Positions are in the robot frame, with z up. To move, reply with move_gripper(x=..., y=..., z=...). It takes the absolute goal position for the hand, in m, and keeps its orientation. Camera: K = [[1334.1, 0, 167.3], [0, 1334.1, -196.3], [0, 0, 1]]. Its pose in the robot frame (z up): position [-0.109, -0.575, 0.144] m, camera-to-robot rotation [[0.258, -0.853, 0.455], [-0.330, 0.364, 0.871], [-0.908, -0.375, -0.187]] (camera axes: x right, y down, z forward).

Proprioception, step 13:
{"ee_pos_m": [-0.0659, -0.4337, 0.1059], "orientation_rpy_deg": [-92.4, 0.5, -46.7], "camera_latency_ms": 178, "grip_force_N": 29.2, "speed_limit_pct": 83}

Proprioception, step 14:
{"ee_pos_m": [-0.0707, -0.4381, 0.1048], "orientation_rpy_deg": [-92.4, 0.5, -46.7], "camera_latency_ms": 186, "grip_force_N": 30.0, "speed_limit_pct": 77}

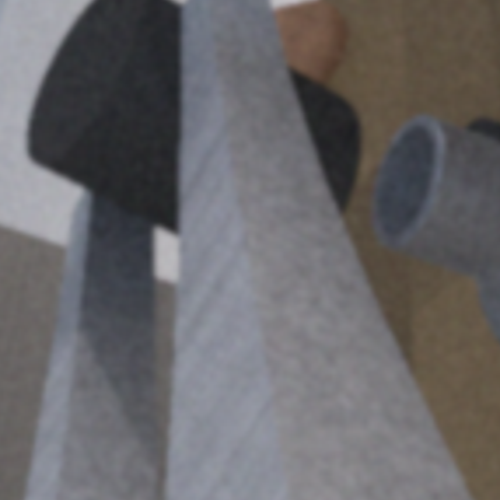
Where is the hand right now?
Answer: [-0.0707, -0.4381, 0.1048]

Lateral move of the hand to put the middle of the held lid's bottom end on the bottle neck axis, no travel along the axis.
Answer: move_gripper(x=-0.0653, y=-0.4356, z=0.1048)

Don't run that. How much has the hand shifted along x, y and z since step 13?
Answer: [-0.0048, -0.0044, -0.0011]

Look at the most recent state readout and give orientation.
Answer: [-92.4, 0.5, -46.7]
